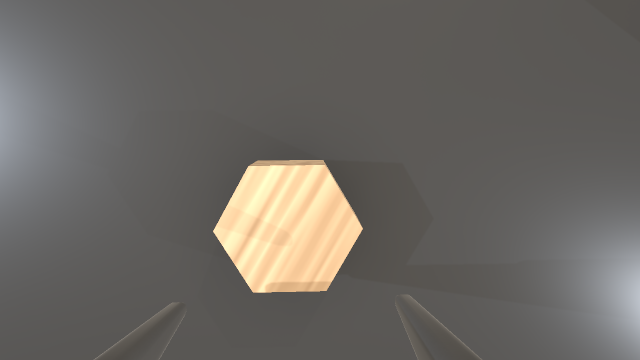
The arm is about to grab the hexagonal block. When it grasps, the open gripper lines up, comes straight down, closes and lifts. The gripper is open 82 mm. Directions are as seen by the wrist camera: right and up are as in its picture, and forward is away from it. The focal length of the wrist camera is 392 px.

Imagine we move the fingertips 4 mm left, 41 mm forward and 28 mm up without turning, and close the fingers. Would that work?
Yes.
